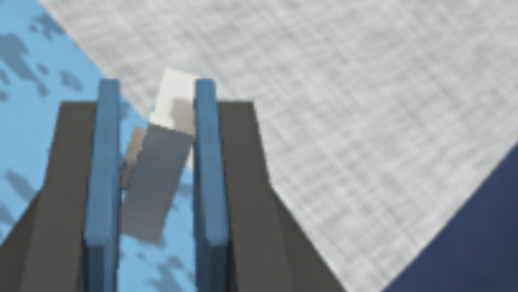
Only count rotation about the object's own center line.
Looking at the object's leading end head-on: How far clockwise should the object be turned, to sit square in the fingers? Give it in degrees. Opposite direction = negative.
15.8
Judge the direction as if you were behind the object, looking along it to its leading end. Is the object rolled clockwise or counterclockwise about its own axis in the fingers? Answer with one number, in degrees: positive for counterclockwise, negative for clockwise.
-15.8
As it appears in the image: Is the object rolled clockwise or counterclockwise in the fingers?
Clockwise
